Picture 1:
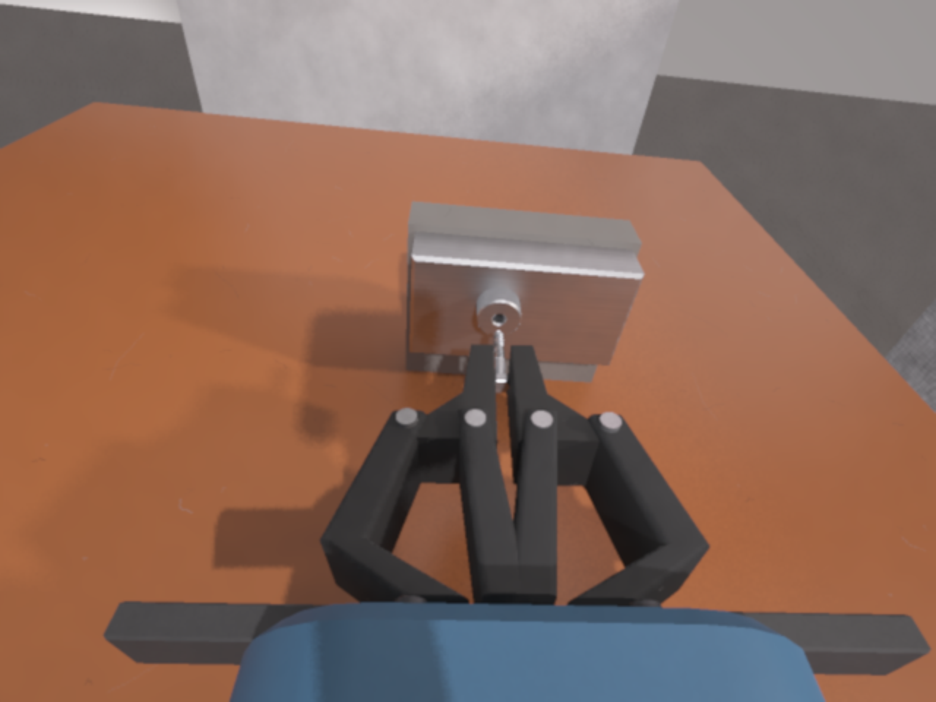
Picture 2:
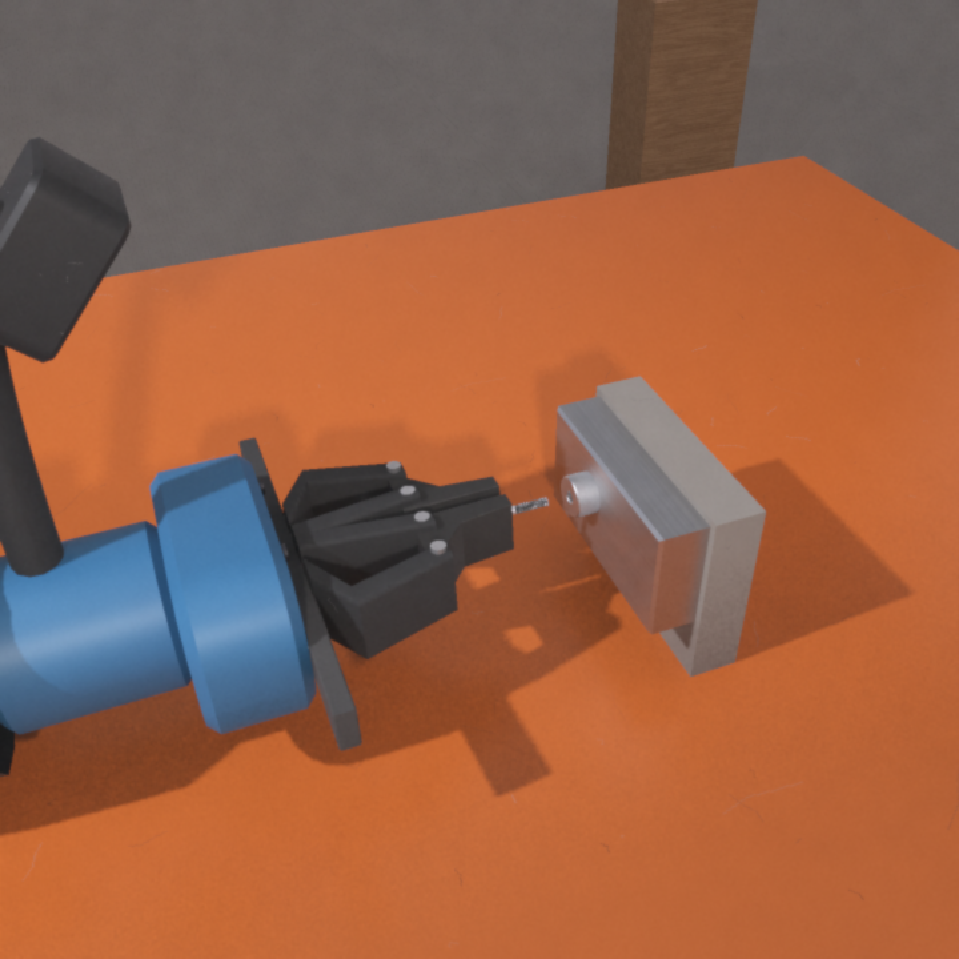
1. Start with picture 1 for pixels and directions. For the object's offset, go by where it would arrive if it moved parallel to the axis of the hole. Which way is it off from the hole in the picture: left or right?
Left
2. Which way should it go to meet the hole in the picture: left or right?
Right
